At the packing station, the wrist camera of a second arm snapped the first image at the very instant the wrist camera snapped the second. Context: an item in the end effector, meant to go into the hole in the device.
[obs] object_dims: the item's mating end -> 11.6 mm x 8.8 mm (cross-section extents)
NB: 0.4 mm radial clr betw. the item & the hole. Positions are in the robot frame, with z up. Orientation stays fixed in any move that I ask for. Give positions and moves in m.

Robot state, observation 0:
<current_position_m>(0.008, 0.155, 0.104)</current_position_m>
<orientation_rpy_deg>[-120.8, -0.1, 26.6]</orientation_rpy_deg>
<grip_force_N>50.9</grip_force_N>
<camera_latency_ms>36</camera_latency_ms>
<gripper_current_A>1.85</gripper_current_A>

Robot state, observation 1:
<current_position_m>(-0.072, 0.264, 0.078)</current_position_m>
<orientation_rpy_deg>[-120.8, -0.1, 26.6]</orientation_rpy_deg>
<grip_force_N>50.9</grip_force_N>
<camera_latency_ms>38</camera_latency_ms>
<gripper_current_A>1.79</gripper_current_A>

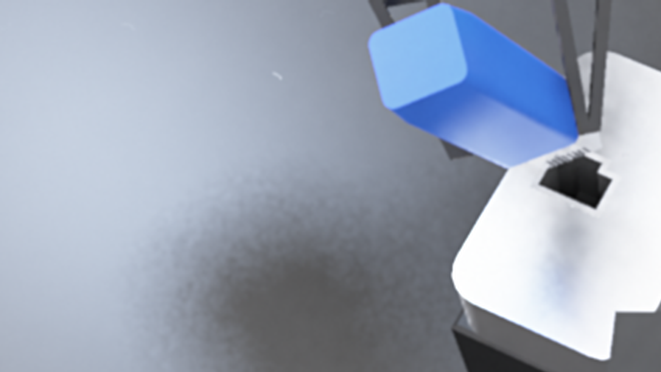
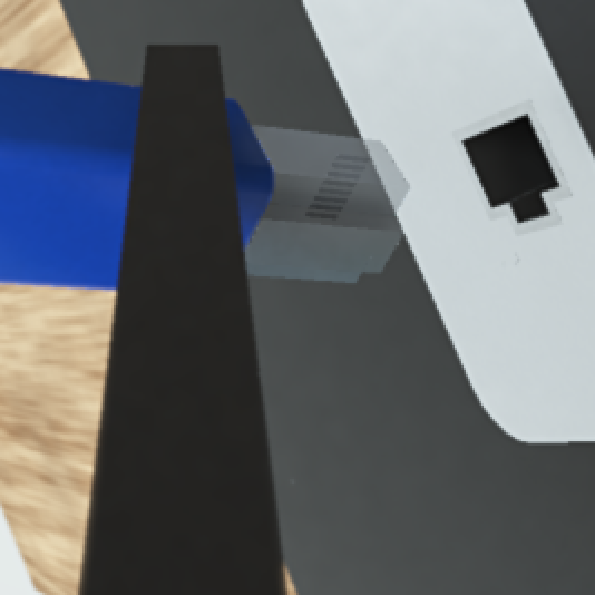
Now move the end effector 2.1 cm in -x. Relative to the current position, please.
(-0.021, 0.000, 0.000)

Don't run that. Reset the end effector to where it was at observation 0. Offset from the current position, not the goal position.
(0.080, -0.109, 0.026)
